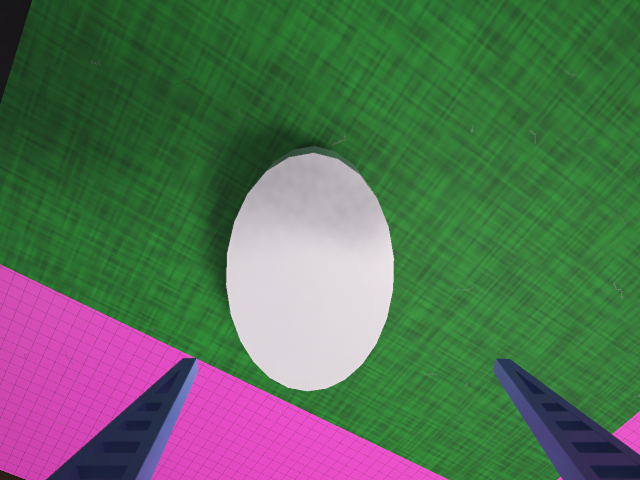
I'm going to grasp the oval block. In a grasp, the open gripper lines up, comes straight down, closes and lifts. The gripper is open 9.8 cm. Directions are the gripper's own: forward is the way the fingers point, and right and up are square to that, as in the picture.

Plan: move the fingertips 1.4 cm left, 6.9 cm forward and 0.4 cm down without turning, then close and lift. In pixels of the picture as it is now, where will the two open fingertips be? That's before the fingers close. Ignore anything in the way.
[213, 279] and [403, 280]

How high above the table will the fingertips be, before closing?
2.4 cm

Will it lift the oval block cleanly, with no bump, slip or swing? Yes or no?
Yes
